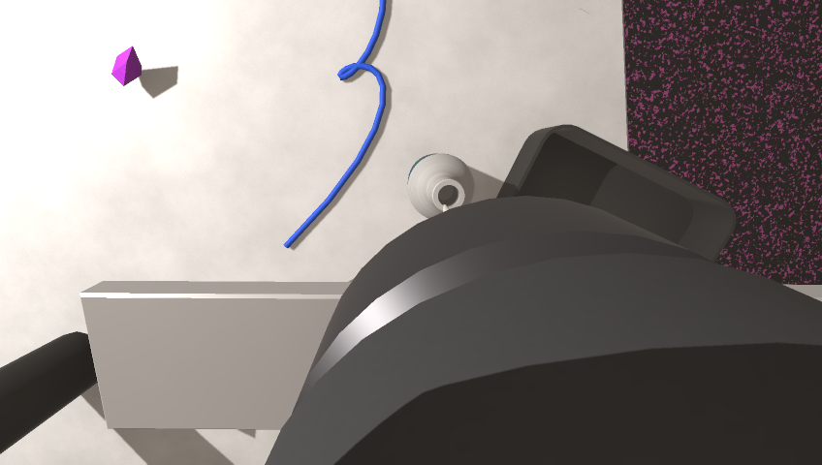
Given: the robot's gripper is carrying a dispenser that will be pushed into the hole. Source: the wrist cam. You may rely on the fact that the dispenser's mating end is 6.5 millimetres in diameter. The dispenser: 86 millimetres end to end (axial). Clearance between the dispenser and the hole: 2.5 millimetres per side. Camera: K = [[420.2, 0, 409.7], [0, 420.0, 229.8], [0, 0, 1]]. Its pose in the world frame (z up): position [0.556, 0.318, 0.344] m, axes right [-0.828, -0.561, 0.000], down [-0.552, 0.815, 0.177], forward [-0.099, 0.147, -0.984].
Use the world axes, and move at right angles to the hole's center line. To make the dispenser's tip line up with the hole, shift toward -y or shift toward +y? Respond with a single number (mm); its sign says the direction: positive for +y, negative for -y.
-3
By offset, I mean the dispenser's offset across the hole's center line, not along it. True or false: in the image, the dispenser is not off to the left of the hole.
False
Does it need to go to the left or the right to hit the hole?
right
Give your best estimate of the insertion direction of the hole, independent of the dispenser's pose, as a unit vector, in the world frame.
[0.00, 0.00, -1.00]
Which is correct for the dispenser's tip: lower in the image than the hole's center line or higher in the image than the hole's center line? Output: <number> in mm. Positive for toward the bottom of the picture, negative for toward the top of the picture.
+1
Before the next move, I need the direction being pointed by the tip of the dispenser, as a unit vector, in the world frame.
[0.04, -0.06, -1.00]
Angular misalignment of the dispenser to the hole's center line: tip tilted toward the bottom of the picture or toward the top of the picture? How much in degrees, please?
up, 4°
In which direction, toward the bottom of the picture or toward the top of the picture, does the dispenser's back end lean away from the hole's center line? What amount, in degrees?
down, 4°
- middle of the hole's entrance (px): (448, 195)
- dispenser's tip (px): (444, 205)
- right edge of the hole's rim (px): (459, 195)
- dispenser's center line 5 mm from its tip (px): (445, 208)
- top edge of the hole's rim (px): (449, 184)
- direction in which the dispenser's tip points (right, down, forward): [0.00, -0.25, 0.97]
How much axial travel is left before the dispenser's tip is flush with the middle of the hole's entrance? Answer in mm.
Hard to tell from nearly end-on: about 35 to 58 mm. A side view would settle it.
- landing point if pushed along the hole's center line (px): (438, 197)
